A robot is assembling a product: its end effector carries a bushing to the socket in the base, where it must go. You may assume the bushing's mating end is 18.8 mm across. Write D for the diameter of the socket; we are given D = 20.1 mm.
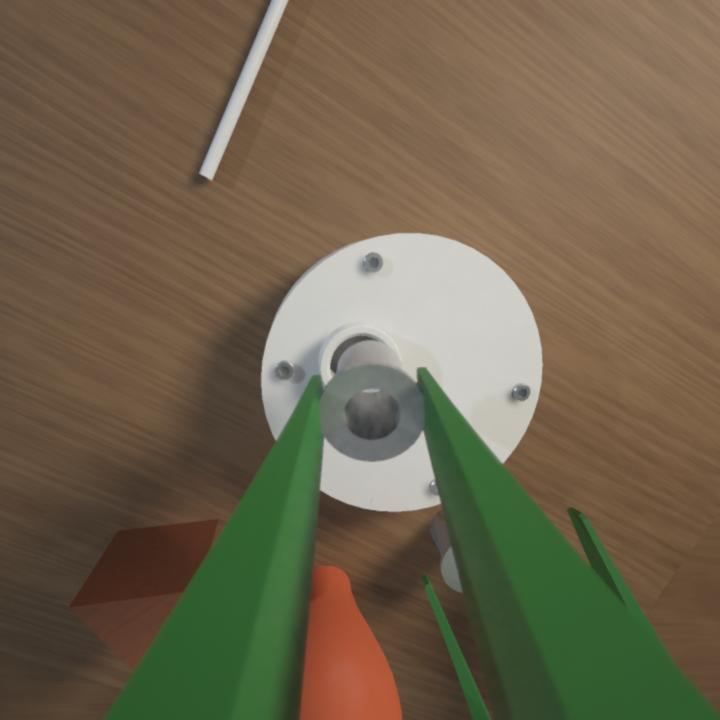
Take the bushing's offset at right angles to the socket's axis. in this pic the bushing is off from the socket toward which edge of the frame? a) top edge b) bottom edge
a

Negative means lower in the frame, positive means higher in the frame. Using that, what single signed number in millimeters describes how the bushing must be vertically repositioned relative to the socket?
-2.7 mm

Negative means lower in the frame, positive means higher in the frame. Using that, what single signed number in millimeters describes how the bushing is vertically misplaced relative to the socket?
+2.7 mm

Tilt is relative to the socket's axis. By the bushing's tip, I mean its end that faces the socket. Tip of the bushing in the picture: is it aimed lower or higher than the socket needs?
higher

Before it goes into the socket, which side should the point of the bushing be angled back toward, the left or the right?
It should be angled back toward the left.

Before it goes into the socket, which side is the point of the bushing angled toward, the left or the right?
It's angled toward the right.

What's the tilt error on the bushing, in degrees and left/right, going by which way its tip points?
8° right
